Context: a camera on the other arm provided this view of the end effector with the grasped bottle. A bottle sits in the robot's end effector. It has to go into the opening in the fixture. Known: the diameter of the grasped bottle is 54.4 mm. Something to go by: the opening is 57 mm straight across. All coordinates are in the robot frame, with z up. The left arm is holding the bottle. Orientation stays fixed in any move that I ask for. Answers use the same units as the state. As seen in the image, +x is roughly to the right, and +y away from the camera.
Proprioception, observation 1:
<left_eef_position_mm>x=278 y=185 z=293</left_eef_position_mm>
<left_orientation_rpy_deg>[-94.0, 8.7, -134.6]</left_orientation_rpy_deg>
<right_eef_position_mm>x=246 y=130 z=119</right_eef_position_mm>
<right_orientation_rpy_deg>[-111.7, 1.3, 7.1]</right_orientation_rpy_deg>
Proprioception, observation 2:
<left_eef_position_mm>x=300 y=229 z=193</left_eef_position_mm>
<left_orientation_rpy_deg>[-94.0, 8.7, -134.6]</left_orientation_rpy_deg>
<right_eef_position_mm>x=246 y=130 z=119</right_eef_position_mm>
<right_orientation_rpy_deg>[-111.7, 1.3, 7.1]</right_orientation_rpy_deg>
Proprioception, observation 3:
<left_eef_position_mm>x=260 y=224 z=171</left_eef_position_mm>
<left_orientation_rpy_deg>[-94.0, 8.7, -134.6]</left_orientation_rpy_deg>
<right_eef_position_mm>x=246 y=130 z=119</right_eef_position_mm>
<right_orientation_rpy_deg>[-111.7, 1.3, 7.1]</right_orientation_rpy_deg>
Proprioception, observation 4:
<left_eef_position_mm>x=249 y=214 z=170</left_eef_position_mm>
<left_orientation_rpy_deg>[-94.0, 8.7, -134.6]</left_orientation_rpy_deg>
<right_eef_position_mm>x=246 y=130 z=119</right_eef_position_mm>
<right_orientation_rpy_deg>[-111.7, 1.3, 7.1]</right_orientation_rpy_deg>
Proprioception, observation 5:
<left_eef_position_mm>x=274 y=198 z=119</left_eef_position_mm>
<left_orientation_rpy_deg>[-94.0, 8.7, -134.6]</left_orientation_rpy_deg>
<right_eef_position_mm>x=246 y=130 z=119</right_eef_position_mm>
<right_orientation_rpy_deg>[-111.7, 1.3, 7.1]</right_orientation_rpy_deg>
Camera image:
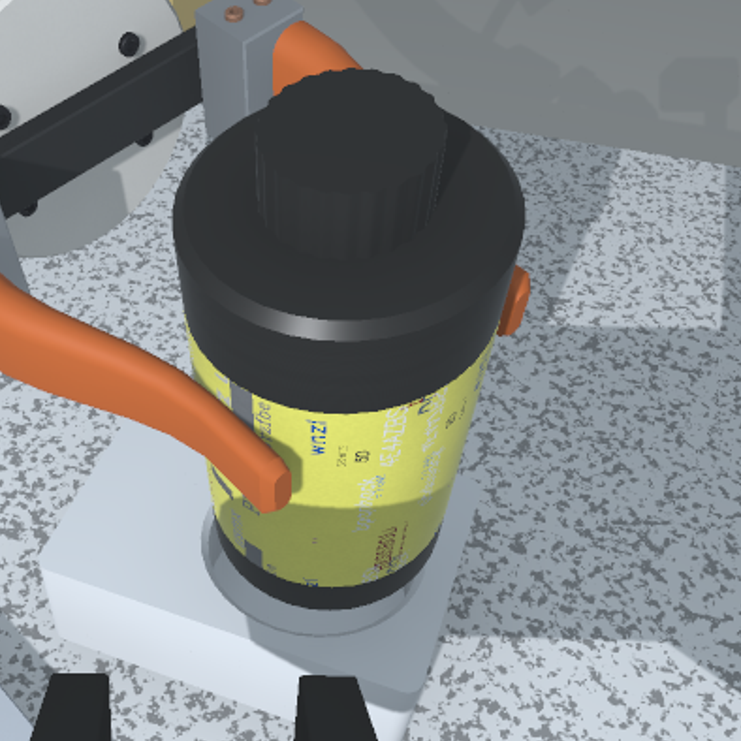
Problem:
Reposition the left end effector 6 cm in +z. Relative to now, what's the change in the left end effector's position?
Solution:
x=0 y=0 z=60
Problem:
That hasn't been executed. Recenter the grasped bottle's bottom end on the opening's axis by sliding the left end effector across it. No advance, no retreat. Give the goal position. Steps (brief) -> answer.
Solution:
Now at x=274 y=198 z=119
Move by x=-2 y=9 z=0
x: 274 - 2 = 272
y: 198 + 9 = 207
z: 119 + 0 = 119
=> x=272 y=207 z=119
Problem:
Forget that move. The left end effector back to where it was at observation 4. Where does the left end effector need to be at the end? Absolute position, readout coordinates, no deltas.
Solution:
x=249 y=214 z=170
